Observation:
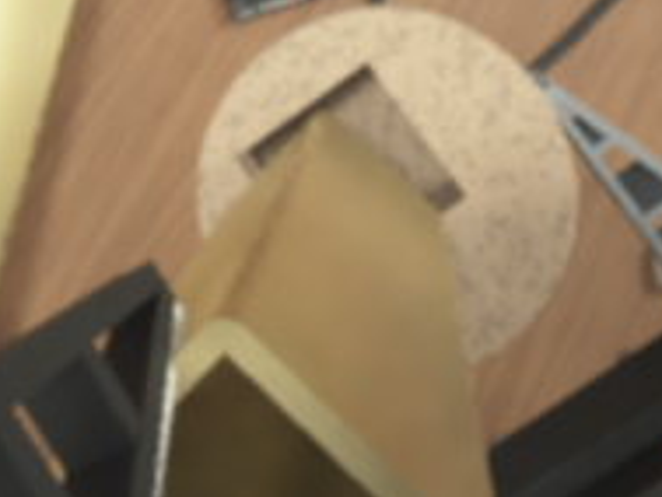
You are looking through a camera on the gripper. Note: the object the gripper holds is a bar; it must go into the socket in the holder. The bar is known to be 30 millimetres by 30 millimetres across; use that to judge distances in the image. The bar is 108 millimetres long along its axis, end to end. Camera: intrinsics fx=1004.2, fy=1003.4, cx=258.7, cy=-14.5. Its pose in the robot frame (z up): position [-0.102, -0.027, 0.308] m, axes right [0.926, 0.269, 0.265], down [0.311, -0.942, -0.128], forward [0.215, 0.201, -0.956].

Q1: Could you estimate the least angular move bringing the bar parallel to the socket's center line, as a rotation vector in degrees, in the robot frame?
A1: [0, 1, 0]
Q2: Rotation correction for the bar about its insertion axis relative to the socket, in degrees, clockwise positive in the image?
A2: +11
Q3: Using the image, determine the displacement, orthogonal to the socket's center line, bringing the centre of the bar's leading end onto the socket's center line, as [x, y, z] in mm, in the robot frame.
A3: [1.0, 7.4, 2.4]
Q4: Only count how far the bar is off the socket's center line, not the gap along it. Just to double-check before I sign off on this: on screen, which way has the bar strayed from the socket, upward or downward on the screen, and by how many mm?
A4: Downward, 7.0 mm
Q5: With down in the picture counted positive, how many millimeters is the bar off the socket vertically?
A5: 7.0 mm
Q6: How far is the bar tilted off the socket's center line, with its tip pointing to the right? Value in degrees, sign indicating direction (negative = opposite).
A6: 1
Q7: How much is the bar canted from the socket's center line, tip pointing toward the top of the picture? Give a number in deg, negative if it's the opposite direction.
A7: 0
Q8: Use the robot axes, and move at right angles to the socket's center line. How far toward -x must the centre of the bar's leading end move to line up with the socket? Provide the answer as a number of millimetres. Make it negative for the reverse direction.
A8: -1.0
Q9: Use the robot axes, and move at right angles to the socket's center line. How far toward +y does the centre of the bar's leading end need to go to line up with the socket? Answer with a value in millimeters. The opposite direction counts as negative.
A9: 7.4
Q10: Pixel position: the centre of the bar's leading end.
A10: (329, 219)
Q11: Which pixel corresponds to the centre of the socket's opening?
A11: (349, 176)
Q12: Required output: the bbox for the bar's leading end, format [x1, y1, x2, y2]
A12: [215, 104, 447, 335]
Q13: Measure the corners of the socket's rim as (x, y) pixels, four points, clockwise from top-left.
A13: (234, 157), (366, 61), (467, 196), (332, 290)
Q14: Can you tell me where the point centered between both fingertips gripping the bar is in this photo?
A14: (259, 483)
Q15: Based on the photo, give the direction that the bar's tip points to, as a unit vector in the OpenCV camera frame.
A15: [0.13, -0.02, 0.99]
